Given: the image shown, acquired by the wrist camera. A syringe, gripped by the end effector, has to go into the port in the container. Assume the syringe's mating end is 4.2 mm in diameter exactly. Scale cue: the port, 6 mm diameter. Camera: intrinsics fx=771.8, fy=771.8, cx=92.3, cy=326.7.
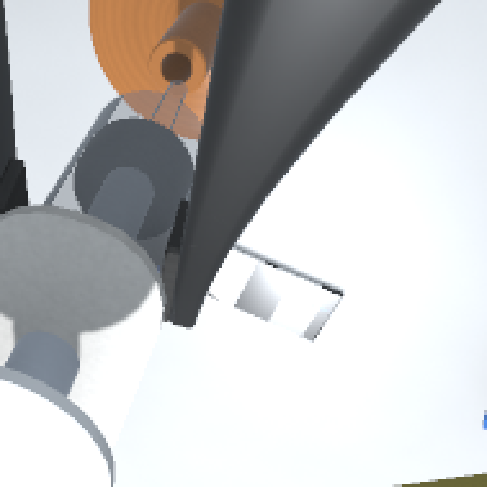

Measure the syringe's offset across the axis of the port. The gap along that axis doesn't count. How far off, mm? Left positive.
-1.2 mm
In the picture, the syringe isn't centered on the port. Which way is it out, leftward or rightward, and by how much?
Rightward, 1.2 mm
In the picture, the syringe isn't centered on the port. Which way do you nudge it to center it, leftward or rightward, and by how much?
Leftward, 1.2 mm
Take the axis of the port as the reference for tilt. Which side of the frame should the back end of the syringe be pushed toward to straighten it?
Left
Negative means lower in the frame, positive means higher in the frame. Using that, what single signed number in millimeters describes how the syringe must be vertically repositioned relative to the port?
+2.5 mm
